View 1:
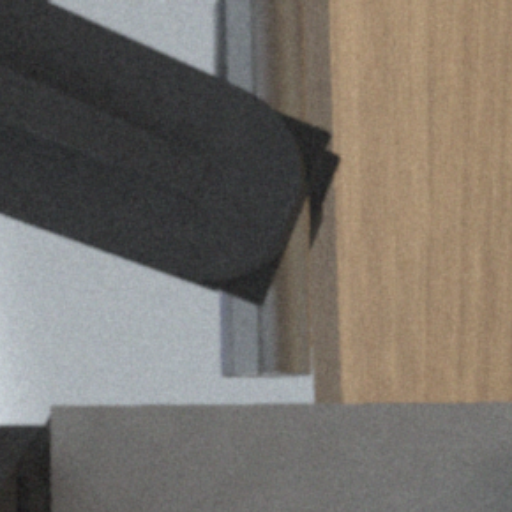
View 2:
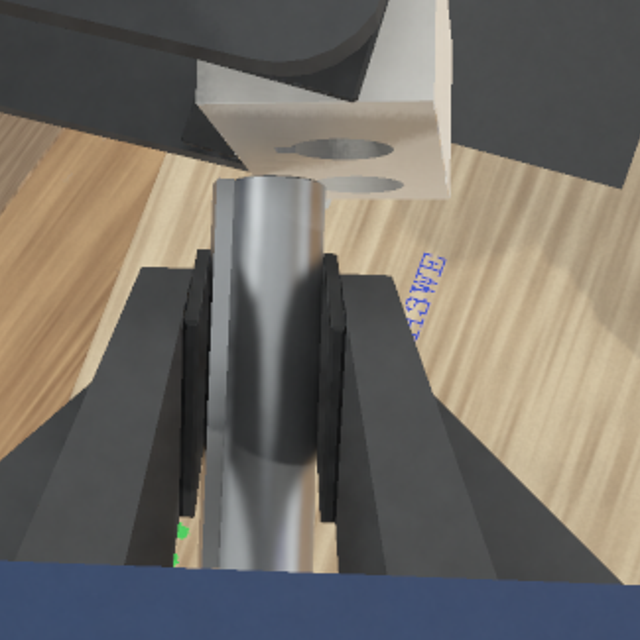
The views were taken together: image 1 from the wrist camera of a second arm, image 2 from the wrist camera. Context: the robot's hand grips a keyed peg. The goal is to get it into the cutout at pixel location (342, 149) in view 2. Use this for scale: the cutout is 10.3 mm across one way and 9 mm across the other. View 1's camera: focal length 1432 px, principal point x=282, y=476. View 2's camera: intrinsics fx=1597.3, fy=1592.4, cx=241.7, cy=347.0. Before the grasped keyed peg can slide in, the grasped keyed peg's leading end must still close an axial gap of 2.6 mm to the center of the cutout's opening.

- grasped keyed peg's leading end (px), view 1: x=266, y=376
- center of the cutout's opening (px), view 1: x=242, y=406
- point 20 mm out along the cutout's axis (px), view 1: x=240, y=199
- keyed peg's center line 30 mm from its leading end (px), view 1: x=259, y=51
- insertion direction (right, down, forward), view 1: [0.01, 1.00, 0.03]
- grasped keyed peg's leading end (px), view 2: x=277, y=184
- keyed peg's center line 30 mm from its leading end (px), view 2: x=265, y=523
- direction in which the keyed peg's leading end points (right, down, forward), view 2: [0.04, -0.99, 0.09]
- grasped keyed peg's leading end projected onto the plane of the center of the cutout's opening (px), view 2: x=278, y=155
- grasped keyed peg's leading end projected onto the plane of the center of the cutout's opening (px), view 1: x=266, y=404
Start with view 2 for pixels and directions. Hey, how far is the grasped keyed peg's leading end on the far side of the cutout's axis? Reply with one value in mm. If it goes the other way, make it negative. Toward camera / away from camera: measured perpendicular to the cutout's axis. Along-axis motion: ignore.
2.9
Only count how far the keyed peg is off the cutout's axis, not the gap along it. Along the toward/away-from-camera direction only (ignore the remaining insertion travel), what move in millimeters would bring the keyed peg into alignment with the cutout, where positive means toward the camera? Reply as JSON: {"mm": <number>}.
{"mm": 2.9}
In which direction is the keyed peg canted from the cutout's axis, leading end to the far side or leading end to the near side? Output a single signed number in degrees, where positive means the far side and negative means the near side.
1
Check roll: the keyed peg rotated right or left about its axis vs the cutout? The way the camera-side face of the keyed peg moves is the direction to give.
right
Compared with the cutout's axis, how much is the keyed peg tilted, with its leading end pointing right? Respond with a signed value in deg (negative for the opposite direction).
1
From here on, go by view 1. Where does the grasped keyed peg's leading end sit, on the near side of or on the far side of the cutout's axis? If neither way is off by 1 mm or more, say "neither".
near side
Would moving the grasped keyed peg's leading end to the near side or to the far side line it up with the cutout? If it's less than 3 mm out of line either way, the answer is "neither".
far side
